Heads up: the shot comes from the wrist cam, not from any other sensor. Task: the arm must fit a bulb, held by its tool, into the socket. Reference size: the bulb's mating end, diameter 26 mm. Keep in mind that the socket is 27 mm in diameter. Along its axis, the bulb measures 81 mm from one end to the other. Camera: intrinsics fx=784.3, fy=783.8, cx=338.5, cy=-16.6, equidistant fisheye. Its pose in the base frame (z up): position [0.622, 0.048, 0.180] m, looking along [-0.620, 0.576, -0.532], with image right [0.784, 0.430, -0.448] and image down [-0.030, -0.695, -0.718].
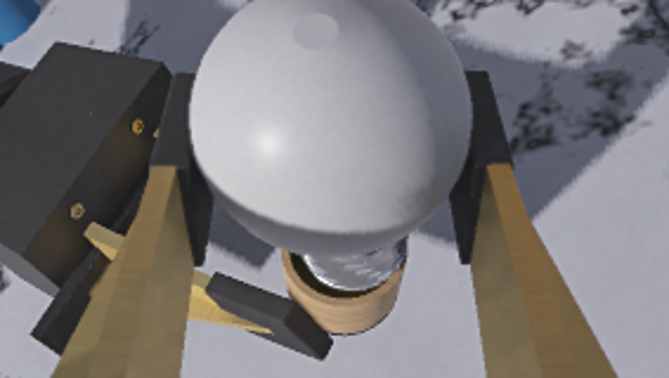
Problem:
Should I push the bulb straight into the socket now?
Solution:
No. Swing the bulb's back end 6° right and 2° toward the camera, pivoting on its leading end. Shift the bulb 2.4 mm left. Then push it straight in.
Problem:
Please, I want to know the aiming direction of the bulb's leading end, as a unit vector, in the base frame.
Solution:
[-0.41, 0.00, -0.91]
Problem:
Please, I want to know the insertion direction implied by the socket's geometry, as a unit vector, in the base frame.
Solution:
[-0.50, 0.00, -0.87]
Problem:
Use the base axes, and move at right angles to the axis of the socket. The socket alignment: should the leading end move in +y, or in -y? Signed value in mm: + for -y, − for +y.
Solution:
0.8
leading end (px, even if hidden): (354, 242)
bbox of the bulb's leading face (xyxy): [305, 199, 403, 288]
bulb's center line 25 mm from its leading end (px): (345, 196)
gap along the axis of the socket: 2.8 mm
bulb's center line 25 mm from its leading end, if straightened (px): (357, 201)
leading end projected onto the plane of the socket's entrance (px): (354, 246)
